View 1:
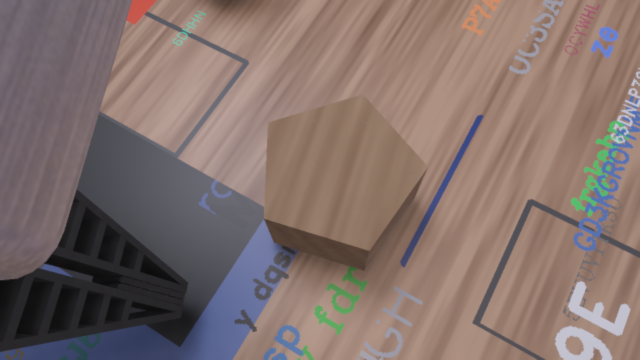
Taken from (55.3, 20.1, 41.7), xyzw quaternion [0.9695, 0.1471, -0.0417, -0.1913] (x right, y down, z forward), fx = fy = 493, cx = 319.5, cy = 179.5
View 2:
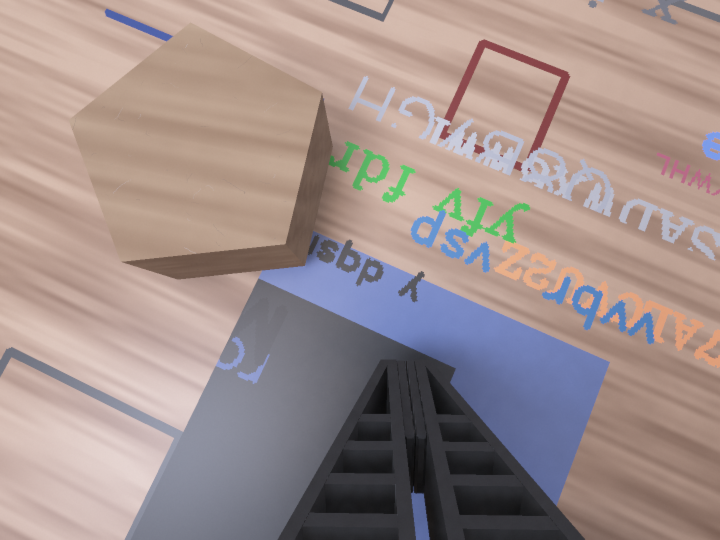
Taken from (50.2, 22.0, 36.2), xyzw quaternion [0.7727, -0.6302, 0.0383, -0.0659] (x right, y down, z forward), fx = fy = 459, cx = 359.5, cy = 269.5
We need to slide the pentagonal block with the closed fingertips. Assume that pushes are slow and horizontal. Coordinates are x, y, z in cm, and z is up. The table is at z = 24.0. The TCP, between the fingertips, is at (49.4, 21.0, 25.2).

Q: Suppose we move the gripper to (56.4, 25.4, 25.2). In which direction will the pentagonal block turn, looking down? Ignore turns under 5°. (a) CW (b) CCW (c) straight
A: b

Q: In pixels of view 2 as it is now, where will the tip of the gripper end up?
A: (290, 76)

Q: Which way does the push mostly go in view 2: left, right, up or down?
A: up

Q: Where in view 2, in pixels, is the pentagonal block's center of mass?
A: (218, 169)

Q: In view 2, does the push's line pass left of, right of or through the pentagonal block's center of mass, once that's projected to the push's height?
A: Right of it
